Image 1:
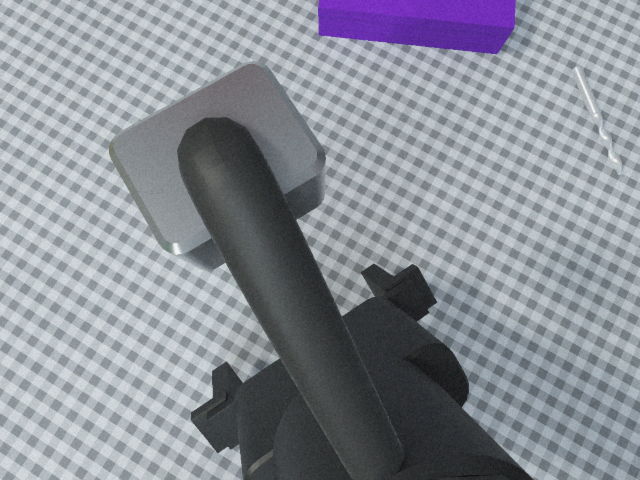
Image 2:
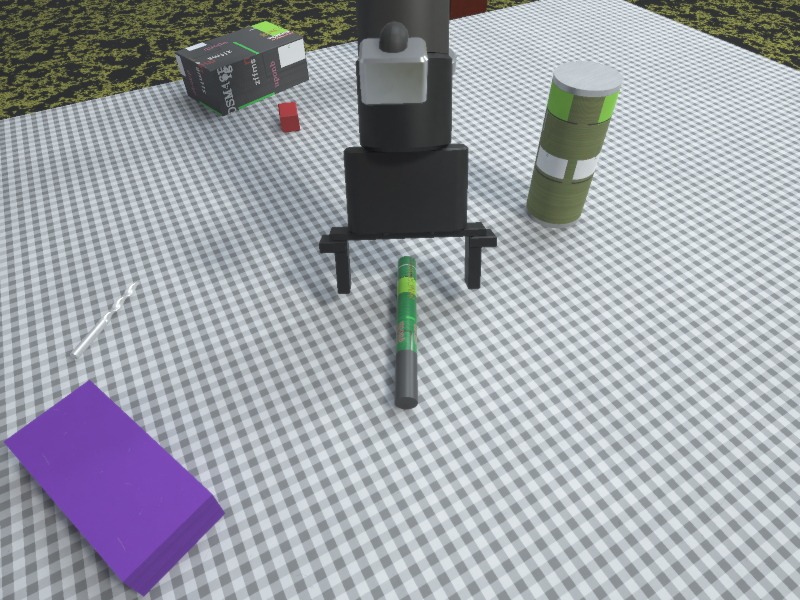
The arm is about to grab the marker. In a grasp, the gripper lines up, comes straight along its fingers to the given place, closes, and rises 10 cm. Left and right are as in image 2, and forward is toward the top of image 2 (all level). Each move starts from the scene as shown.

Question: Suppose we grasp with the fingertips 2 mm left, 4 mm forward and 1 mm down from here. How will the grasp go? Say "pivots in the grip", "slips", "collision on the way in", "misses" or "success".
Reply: slips

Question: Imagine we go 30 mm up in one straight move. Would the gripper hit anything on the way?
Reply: No

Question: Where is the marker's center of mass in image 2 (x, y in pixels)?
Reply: (406, 325)

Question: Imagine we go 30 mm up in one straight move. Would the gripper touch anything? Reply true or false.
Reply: false

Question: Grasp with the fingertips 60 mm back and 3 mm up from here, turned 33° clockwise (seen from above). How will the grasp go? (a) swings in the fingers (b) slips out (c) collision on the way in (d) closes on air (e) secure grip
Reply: d

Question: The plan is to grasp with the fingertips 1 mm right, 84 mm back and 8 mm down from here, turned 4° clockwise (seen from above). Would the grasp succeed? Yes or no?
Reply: Yes
